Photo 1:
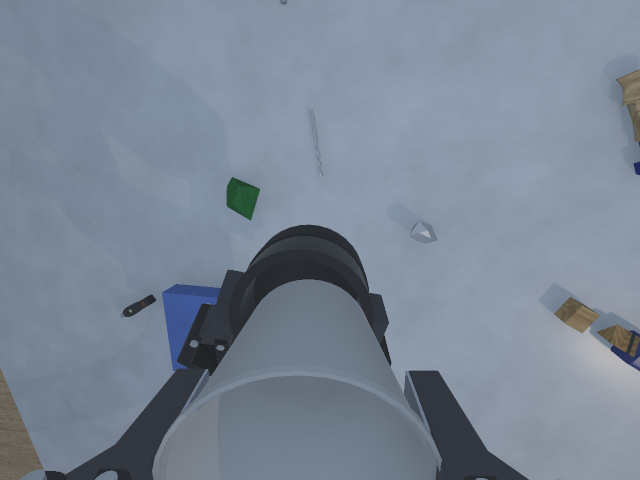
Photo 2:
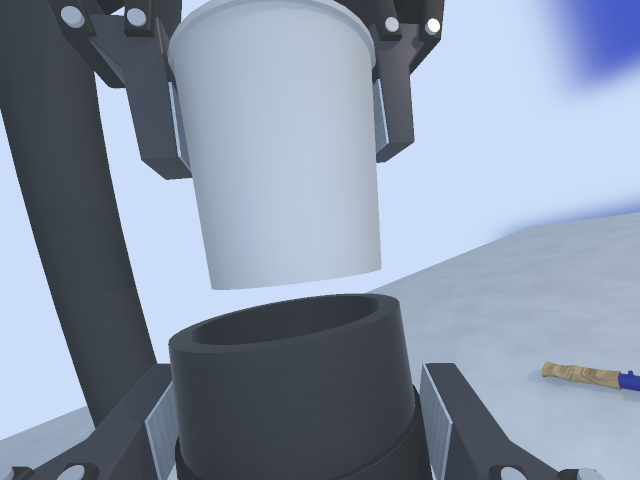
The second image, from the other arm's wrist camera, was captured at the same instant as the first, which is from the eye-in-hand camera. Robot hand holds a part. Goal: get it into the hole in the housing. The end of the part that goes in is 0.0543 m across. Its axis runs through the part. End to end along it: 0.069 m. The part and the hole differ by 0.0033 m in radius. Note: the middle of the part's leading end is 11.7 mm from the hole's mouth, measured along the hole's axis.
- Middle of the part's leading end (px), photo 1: [308, 335]
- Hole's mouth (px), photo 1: [300, 319]
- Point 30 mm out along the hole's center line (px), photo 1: [293, 356]
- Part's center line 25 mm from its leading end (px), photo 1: [306, 371]
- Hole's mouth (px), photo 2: [289, 314]
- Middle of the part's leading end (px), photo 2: [298, 277]
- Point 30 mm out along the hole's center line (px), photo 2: [276, 224]
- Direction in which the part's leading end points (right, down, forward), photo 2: [0.11, 0.99, -0.06]
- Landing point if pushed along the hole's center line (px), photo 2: [303, 312]
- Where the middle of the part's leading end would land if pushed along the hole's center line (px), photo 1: [310, 322]
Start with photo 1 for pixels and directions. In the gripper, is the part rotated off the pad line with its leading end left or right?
Left
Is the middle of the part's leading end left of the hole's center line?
No
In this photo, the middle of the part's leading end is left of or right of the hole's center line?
Right
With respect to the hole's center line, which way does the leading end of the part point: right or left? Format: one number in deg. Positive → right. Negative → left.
-2
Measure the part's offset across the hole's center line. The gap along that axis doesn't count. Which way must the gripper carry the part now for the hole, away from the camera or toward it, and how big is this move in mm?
Toward the camera, 1.0 mm.
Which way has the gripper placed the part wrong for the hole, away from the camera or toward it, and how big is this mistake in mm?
Away from the camera, 1.0 mm.
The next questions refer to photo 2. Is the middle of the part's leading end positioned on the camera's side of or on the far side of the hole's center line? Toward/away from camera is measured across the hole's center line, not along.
Camera's side
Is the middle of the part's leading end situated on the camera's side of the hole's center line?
Yes
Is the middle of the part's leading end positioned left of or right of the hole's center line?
Right
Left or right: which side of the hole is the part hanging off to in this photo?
right
